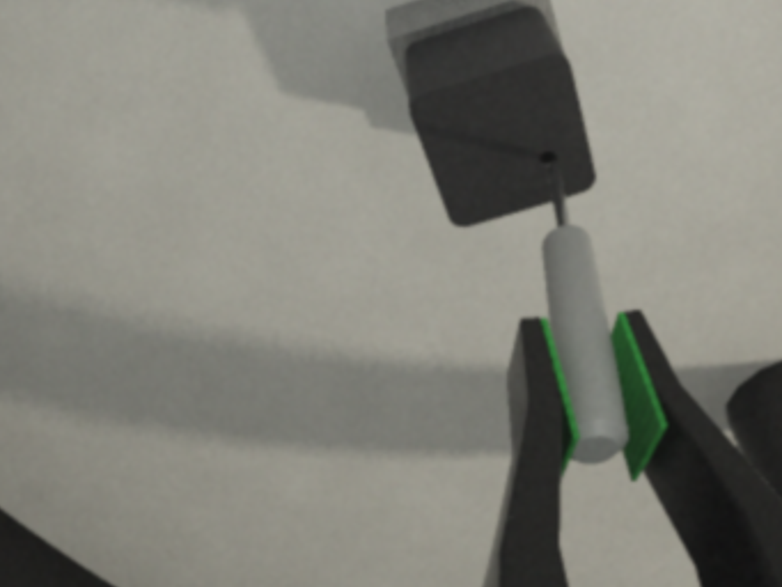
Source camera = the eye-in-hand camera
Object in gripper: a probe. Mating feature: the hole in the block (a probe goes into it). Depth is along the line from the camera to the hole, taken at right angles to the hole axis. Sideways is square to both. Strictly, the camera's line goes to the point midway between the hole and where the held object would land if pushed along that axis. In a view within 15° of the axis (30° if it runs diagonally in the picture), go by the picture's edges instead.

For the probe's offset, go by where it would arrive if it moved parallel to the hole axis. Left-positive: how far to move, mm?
1.0 mm

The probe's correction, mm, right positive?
-1.0 mm

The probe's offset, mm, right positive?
1.0 mm

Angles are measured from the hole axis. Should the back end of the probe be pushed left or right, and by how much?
Right, 4.9°

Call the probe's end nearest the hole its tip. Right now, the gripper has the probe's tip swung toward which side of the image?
Right

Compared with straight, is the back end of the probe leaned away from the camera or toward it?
Toward the camera

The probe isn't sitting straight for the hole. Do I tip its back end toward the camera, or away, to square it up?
Away
